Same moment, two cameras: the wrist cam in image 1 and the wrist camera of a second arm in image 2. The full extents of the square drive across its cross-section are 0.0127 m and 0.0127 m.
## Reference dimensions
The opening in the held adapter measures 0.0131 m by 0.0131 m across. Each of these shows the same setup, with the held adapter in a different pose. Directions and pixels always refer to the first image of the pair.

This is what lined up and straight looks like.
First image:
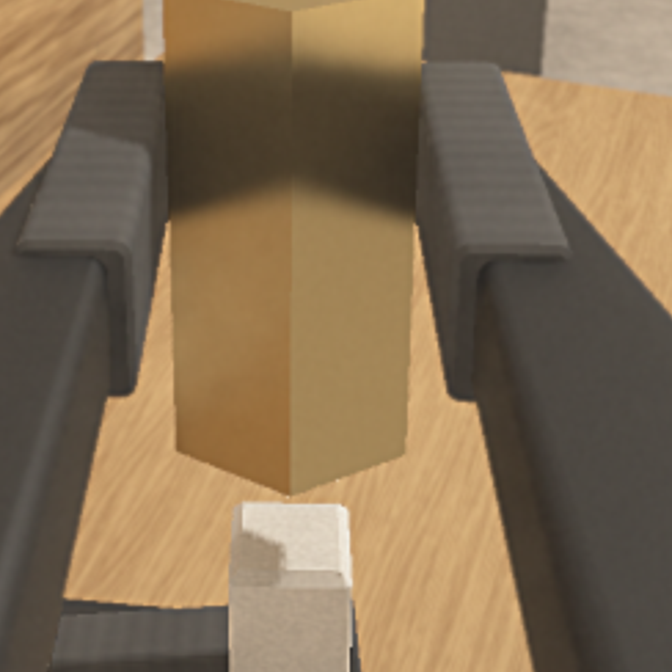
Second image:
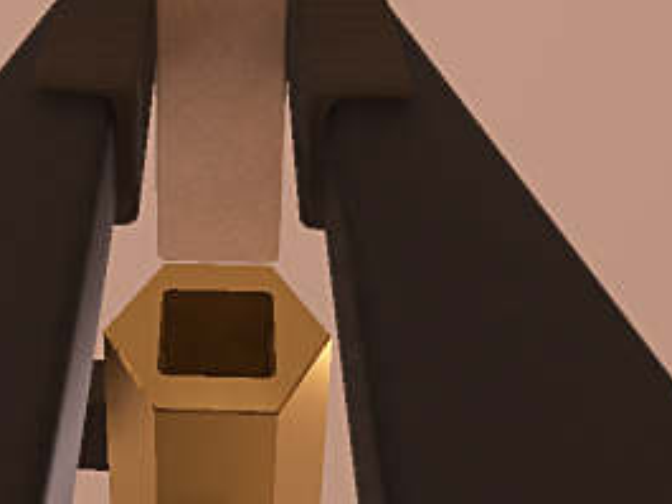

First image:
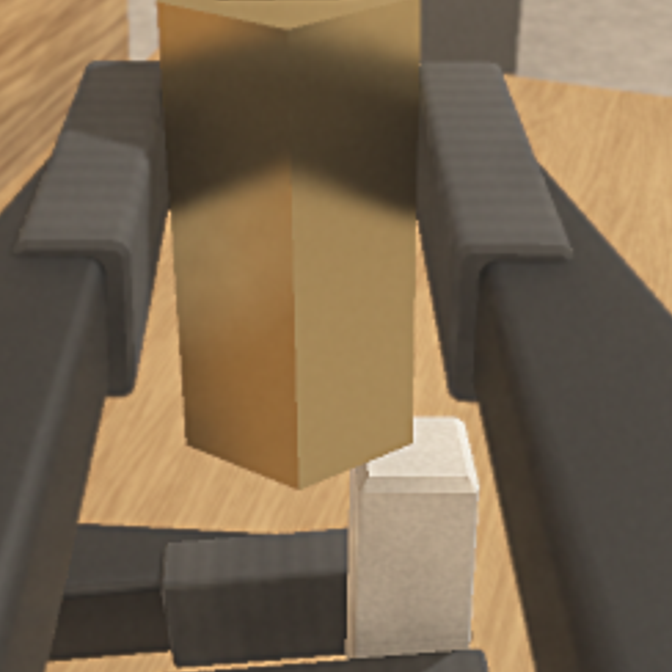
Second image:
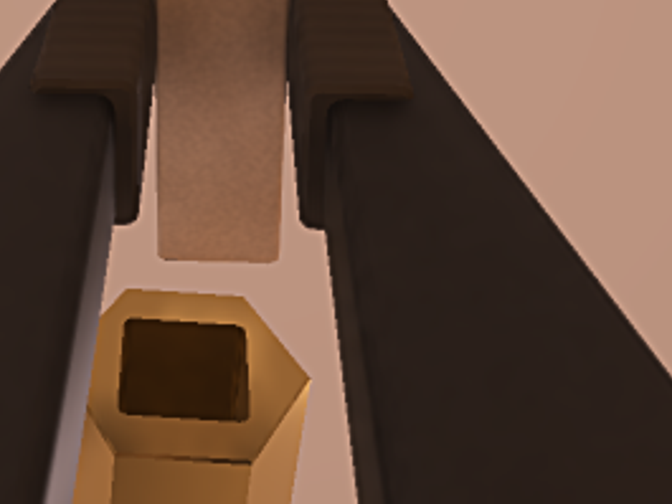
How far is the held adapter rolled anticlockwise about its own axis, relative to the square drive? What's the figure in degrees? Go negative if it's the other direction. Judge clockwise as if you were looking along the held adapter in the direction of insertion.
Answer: -1
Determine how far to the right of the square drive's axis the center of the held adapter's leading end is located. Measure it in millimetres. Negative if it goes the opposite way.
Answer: -12.2
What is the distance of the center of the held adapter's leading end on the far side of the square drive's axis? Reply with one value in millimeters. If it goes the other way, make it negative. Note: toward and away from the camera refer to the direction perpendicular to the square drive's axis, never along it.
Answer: -4.3
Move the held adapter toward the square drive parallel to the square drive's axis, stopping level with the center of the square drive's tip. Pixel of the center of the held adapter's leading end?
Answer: (298, 465)
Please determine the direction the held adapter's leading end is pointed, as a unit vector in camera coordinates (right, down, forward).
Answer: [0.04, 0.91, 0.40]

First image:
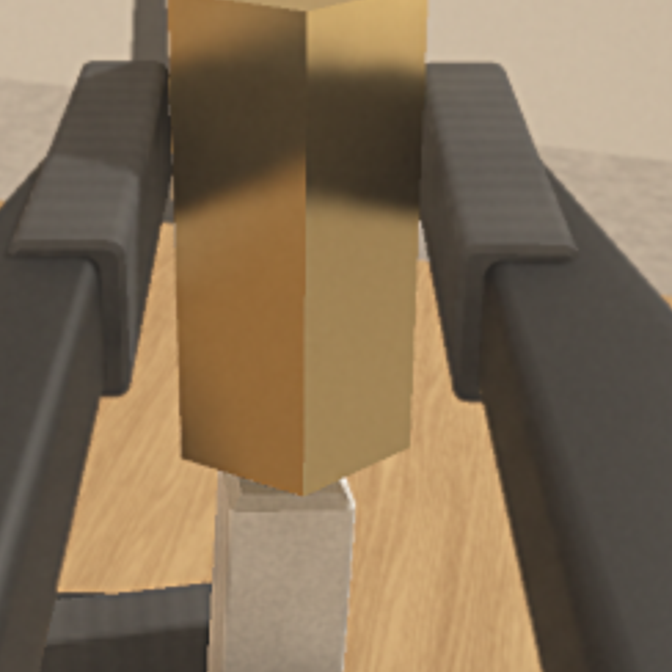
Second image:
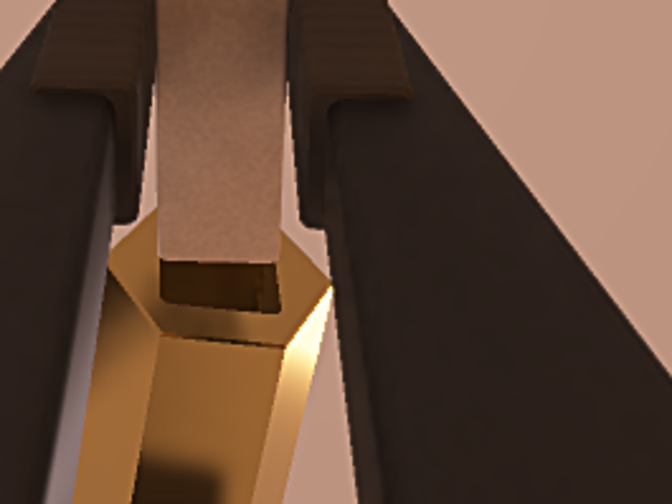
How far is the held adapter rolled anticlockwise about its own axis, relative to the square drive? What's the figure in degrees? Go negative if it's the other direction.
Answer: -3
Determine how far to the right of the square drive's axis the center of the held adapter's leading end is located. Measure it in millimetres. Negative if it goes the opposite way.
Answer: 0.1
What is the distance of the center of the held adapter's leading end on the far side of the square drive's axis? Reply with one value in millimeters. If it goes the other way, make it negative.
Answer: 0.1
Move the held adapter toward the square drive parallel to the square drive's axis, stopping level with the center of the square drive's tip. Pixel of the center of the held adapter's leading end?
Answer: (286, 467)
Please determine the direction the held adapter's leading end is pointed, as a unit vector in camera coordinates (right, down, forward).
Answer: [0.01, 0.94, 0.34]

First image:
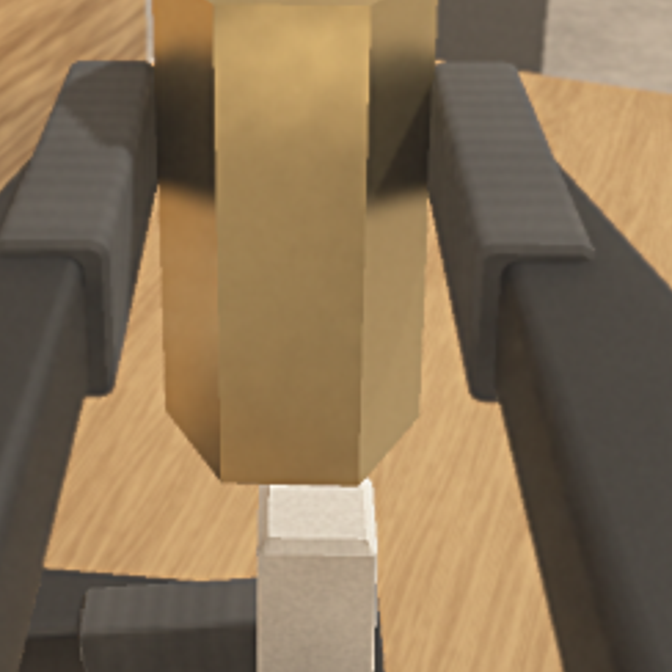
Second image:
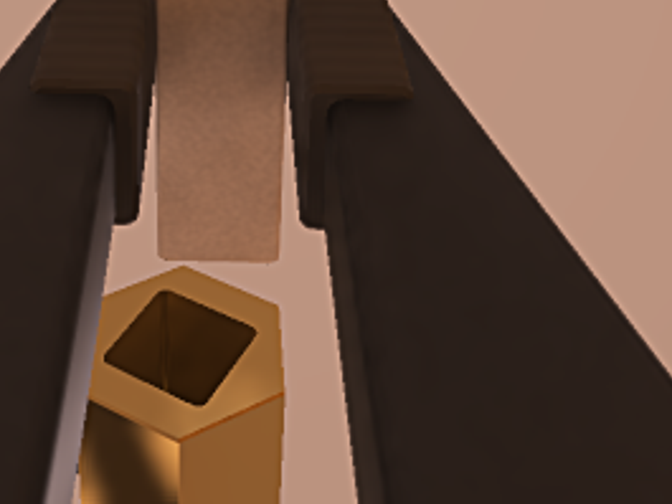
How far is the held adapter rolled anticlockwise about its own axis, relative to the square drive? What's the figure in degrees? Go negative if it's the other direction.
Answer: 29
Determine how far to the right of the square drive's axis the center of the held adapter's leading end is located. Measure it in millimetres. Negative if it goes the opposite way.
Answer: -2.7
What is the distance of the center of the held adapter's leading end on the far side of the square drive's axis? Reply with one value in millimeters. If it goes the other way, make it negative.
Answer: -4.1
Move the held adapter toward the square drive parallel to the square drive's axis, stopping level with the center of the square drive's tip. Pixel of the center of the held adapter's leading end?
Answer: (291, 530)
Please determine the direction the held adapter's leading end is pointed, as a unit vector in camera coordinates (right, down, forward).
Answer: [0.01, 0.94, 0.34]
